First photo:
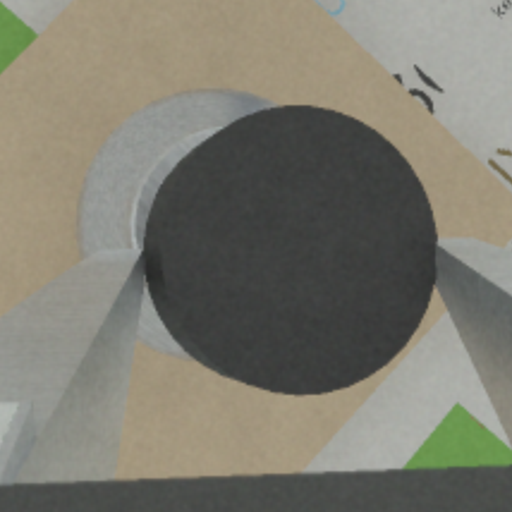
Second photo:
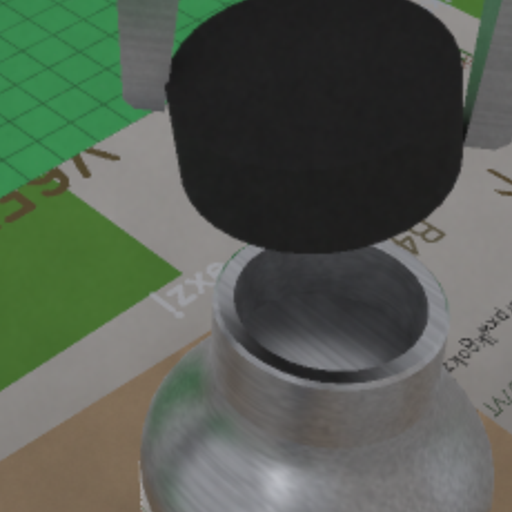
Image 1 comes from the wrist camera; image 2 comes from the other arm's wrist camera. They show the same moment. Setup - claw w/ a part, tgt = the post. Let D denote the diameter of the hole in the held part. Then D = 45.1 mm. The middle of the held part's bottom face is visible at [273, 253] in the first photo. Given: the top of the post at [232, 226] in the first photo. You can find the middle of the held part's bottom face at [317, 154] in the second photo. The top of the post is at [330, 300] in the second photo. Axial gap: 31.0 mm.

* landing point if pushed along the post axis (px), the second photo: [306, 280]
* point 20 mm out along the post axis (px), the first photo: [242, 226]

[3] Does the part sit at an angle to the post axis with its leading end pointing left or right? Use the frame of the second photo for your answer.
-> right

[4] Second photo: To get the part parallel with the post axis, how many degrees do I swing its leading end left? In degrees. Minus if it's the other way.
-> 7

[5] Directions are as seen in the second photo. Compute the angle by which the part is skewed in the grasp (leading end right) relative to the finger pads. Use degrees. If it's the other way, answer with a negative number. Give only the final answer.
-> 13
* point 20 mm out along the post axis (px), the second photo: [338, 220]

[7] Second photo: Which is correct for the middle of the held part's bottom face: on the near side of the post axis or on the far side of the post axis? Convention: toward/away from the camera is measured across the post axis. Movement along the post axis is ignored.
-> far side
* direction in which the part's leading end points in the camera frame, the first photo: [-0.25, 0.08, 0.97]
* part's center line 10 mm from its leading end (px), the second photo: [313, 112]

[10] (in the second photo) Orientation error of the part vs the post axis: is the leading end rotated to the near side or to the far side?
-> far side
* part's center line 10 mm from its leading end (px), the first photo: [288, 251]

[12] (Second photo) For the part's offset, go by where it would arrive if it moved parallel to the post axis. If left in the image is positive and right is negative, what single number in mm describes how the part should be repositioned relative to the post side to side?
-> -5 mm

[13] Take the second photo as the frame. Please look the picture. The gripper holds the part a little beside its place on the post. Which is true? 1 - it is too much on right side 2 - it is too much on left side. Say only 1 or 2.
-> 2
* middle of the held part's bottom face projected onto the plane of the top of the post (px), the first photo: [253, 248]
